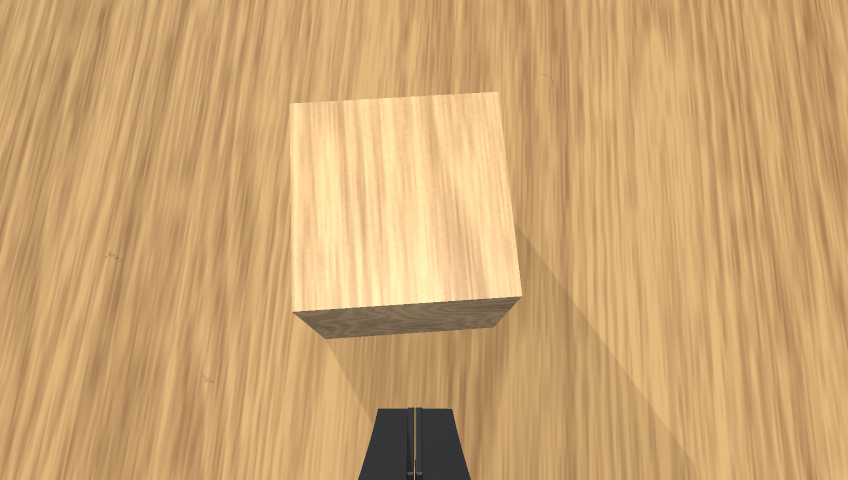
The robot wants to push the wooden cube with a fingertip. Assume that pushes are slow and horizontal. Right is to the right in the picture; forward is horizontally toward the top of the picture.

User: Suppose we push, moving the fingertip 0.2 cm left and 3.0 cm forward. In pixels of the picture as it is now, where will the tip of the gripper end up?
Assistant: (406, 285)

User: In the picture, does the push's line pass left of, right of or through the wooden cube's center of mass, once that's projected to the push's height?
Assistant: Through it

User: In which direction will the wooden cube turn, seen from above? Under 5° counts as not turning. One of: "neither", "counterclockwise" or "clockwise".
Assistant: neither

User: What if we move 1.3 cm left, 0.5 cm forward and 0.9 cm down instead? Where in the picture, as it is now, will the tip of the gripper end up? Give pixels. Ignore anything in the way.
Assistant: (361, 397)

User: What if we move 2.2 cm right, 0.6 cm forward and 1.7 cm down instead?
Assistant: (503, 395)
